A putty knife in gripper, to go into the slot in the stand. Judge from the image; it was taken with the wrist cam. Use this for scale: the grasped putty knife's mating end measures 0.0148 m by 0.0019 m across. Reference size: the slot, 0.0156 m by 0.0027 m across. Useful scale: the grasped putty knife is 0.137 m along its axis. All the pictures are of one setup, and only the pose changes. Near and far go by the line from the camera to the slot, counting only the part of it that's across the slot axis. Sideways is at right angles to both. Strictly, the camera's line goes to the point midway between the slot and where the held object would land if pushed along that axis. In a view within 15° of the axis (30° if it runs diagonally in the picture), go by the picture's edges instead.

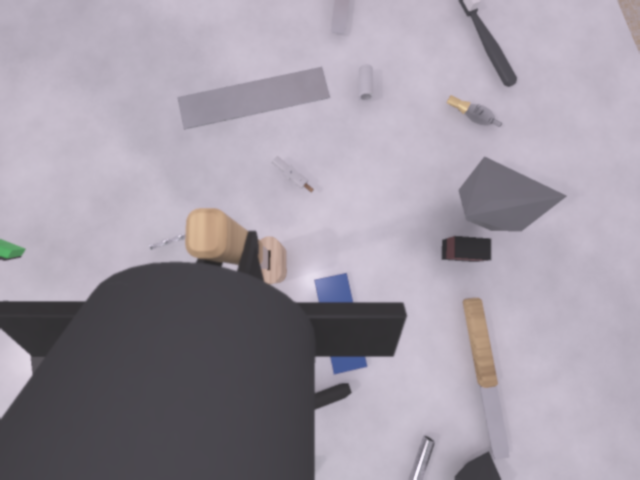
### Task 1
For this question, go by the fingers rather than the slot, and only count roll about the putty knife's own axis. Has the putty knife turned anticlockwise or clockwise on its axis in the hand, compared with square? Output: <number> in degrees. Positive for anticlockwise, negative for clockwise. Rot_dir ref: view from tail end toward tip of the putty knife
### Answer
1

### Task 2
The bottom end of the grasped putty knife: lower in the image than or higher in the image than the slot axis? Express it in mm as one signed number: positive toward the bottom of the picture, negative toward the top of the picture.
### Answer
0
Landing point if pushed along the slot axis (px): (268, 260)

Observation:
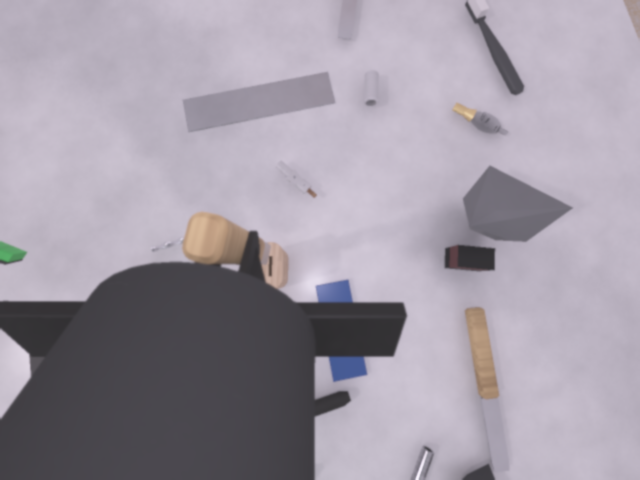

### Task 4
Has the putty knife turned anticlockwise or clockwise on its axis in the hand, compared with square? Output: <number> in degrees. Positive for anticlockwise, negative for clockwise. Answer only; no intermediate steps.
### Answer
-12

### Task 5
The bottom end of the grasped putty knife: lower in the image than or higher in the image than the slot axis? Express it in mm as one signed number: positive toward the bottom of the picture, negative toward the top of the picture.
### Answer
-8
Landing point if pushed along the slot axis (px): (270, 255)

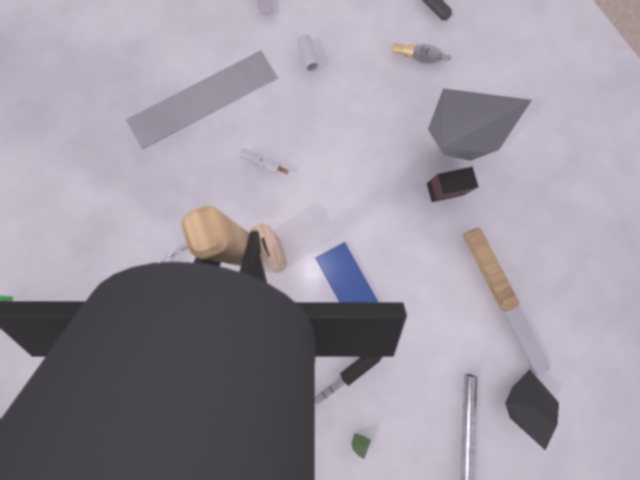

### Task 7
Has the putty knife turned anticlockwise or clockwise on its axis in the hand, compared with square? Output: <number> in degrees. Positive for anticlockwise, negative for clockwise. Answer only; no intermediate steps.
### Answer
21

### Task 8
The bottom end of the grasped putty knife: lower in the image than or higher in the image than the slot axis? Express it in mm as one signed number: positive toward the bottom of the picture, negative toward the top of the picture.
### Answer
10
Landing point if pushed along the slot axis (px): (269, 260)

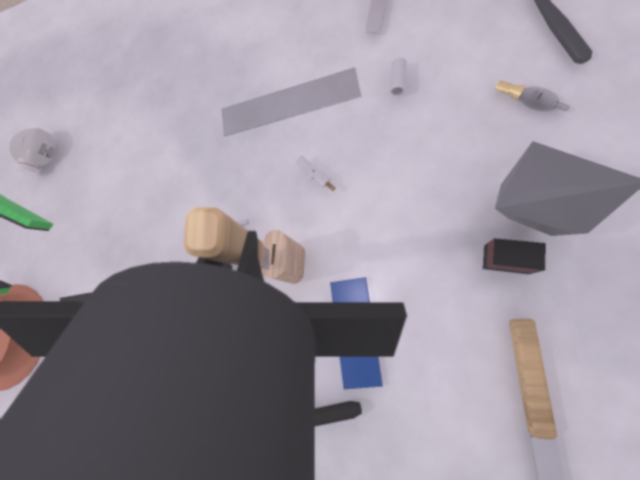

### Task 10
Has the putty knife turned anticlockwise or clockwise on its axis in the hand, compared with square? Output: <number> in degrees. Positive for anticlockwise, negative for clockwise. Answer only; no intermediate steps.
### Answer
0

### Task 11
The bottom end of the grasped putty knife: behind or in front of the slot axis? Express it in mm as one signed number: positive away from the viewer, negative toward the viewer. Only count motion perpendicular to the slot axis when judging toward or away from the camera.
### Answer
0
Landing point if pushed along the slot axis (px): (269, 260)

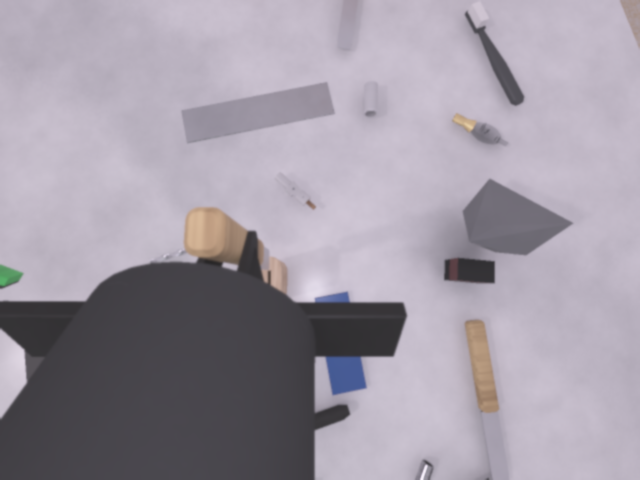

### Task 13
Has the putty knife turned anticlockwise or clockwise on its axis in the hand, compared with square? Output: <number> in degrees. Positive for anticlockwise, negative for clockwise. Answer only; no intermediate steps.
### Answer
0

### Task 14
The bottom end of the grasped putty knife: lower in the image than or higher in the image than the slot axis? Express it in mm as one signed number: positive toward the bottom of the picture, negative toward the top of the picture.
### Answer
-15
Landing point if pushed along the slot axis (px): (270, 261)

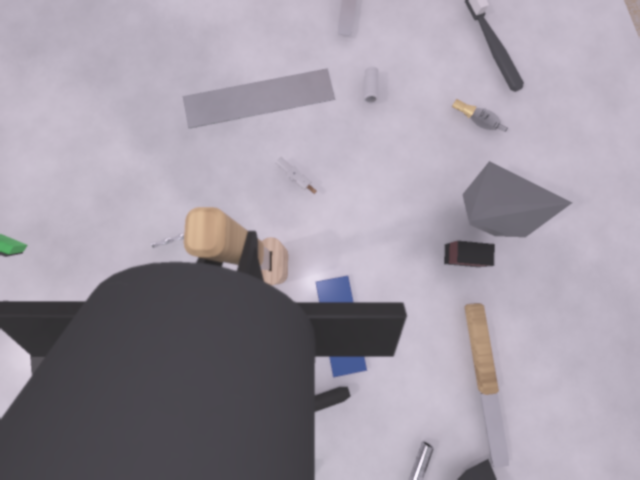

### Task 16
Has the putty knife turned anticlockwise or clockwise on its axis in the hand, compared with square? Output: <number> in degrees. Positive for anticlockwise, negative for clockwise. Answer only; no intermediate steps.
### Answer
0

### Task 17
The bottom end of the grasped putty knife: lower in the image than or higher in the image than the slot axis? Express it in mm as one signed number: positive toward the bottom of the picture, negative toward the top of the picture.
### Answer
0
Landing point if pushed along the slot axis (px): (270, 261)

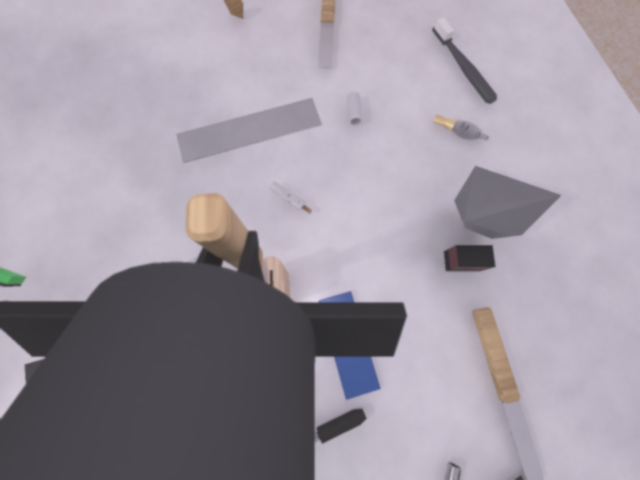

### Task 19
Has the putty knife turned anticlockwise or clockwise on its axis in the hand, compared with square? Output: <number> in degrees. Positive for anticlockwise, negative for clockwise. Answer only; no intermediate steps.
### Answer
4

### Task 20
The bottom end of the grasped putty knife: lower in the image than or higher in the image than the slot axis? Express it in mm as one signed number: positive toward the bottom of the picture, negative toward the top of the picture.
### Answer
-3
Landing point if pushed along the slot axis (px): (269, 276)

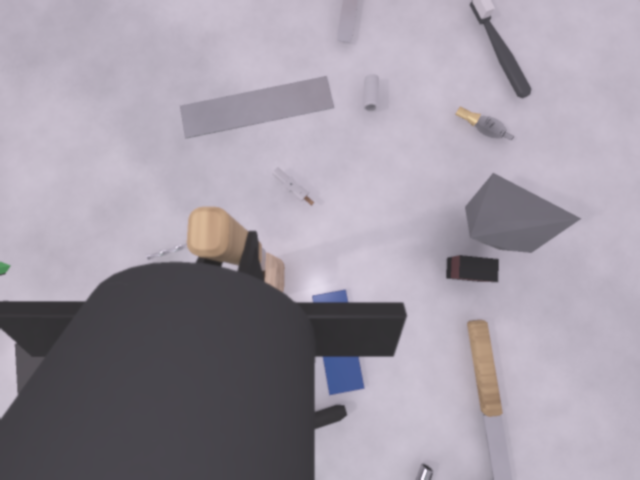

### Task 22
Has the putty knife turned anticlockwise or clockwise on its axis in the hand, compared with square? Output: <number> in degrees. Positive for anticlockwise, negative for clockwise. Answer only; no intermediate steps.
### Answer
0

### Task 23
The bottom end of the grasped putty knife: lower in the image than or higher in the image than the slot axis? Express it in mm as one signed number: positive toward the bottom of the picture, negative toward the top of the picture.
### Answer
-12
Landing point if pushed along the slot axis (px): (265, 261)
